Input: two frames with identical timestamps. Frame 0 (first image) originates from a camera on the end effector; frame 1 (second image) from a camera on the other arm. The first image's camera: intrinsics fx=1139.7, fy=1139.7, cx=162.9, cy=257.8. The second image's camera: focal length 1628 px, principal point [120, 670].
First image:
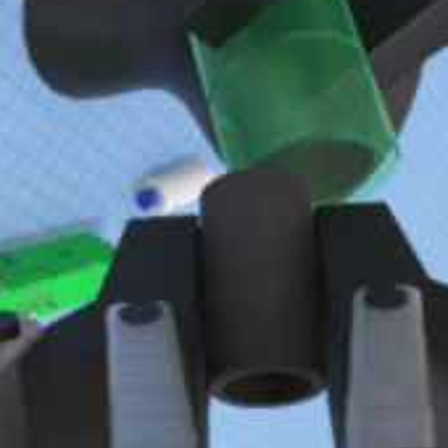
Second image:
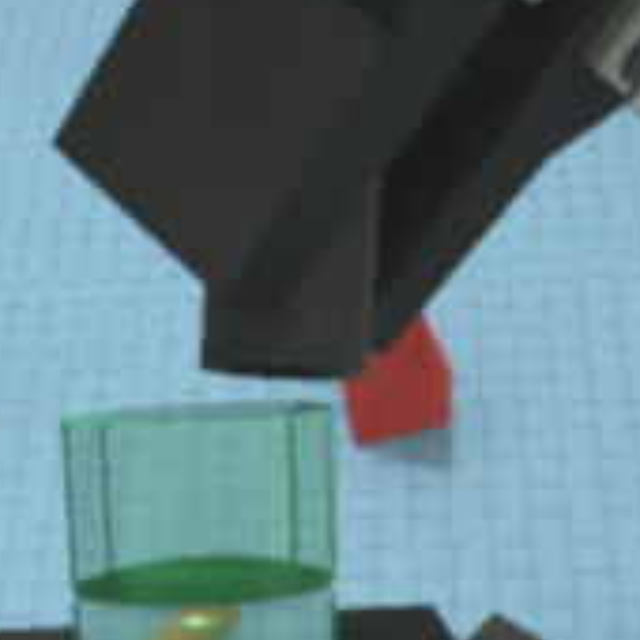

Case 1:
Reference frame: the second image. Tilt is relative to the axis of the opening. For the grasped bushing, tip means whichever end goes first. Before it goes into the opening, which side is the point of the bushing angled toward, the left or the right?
It's angled toward the left.

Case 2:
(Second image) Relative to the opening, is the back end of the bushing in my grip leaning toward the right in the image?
Yes

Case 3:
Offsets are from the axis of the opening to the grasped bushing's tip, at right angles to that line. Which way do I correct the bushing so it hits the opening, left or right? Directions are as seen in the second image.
left

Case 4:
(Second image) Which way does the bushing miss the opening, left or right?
right

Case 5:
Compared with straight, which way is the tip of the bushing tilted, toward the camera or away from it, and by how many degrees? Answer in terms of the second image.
Toward the camera, 9°

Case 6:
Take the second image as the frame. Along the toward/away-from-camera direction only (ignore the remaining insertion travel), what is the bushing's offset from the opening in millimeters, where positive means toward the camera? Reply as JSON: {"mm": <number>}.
{"mm": -6.6}

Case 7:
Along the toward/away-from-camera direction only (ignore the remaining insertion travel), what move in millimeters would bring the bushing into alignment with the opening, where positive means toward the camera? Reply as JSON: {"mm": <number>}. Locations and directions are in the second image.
{"mm": 6.6}

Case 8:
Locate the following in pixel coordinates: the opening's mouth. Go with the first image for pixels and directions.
[317, 178]

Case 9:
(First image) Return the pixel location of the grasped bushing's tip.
[254, 197]

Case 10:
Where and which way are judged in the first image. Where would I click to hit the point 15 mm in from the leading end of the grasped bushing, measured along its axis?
[261, 298]

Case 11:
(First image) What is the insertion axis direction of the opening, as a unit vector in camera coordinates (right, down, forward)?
[-0.20, -0.87, 0.45]

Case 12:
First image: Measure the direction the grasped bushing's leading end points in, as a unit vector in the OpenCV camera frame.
[-0.02, -0.89, 0.46]

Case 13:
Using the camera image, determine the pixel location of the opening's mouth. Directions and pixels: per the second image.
[195, 412]

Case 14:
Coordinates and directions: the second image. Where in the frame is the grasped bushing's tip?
[282, 371]

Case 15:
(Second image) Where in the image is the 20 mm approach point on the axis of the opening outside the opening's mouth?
[184, 171]

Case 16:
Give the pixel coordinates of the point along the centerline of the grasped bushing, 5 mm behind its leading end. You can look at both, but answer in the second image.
[285, 315]

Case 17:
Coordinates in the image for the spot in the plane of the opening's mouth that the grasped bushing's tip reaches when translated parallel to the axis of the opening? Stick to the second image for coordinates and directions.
[283, 402]

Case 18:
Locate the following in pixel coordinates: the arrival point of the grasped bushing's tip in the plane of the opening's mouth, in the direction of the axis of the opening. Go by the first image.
[250, 180]

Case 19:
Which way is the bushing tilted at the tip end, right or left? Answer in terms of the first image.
Right
